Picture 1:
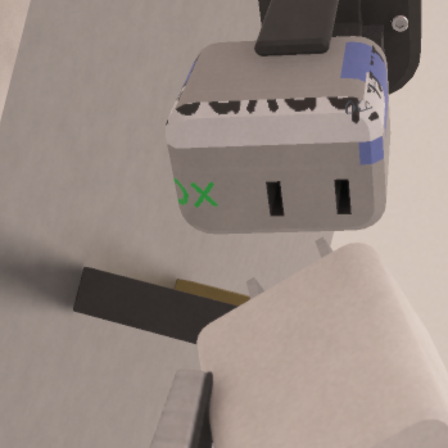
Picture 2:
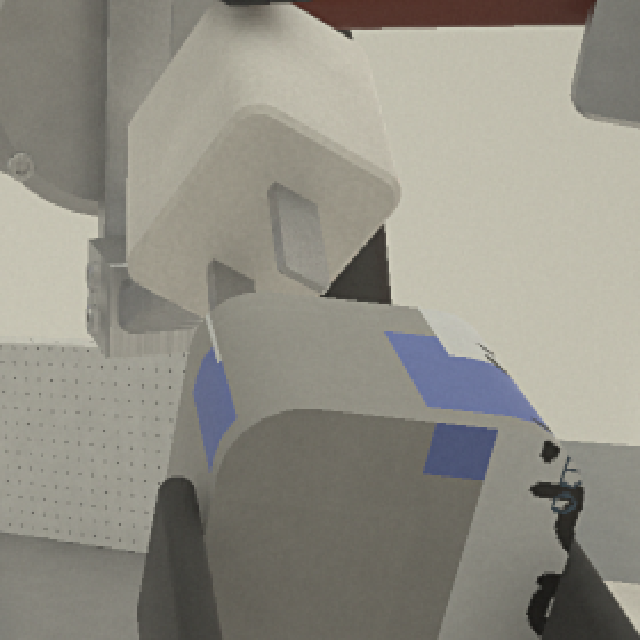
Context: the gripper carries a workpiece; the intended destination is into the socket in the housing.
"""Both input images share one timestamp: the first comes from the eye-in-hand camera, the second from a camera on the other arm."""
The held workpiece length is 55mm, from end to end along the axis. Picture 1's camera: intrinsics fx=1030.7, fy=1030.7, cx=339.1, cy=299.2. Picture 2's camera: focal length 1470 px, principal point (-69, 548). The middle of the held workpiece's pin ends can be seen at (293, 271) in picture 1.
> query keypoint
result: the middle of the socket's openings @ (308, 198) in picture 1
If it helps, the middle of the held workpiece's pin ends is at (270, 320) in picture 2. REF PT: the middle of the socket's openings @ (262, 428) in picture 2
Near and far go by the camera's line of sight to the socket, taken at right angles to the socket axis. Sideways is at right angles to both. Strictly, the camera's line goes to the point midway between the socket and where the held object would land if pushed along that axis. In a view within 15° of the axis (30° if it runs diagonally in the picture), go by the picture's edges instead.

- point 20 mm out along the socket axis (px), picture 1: (297, 257)
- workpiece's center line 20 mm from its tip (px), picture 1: (317, 345)
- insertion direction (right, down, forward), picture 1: [0.07, -0.58, 0.81]
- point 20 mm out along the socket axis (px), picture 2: (240, 356)
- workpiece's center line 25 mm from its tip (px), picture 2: (257, 207)
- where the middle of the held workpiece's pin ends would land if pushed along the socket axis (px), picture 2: (309, 424)
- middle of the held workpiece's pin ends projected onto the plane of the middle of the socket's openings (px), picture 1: (311, 176)

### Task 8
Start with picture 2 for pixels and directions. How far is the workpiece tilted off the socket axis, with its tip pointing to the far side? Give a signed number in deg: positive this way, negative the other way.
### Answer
14

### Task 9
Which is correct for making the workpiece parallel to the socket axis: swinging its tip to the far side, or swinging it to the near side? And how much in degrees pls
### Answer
near side, 14 degrees

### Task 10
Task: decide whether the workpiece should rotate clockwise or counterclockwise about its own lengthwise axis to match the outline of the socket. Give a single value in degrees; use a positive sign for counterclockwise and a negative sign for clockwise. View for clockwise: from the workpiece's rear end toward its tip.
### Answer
-24

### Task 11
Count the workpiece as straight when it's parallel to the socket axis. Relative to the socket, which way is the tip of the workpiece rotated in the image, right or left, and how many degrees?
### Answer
Left, 7 degrees

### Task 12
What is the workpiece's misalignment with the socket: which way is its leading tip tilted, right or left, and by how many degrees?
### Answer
Left, 7 degrees

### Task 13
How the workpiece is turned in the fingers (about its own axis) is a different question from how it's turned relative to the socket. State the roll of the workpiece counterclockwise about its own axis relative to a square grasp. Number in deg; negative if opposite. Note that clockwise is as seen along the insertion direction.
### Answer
31

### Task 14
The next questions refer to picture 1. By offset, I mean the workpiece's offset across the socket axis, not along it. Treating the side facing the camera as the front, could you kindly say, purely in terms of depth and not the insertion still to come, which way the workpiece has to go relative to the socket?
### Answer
Toward the back

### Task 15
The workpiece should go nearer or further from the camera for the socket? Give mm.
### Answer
Further, 4.5 mm.
